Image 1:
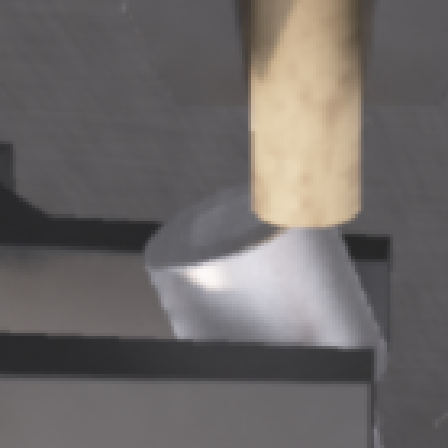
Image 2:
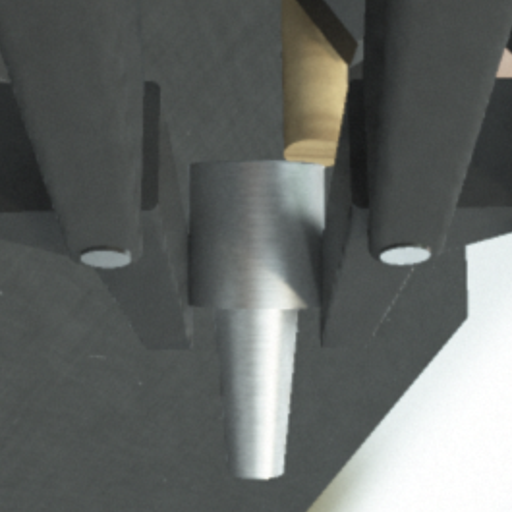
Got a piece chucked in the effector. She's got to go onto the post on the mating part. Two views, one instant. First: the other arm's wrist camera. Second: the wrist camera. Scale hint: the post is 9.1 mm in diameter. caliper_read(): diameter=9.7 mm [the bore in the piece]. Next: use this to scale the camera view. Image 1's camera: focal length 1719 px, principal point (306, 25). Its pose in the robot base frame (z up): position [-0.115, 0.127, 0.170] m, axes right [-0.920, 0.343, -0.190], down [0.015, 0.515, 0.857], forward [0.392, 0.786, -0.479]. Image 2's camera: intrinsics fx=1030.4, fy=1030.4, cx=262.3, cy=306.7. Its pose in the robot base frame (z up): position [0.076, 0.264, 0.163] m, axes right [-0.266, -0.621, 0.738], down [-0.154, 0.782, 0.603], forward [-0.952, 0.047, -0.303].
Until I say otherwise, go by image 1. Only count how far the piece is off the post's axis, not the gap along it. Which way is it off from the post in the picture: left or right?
Left
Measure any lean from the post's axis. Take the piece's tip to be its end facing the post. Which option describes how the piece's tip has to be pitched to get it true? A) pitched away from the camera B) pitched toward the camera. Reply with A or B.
B
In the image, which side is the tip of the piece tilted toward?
Left
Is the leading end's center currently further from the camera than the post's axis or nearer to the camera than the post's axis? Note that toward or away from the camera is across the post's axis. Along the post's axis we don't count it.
Further
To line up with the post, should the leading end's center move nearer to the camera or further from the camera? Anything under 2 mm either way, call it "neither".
Nearer
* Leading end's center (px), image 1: (230, 219)
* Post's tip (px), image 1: (306, 206)
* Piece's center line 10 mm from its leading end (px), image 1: (270, 312)
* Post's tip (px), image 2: (316, 153)
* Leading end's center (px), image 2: (255, 165)
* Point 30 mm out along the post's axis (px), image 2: (323, 365)
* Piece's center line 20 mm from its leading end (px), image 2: (255, 320)
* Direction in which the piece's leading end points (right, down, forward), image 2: [0.00, -1.00, -0.07]
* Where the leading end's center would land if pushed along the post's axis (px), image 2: (255, 127)
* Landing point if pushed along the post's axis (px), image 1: (230, 165)
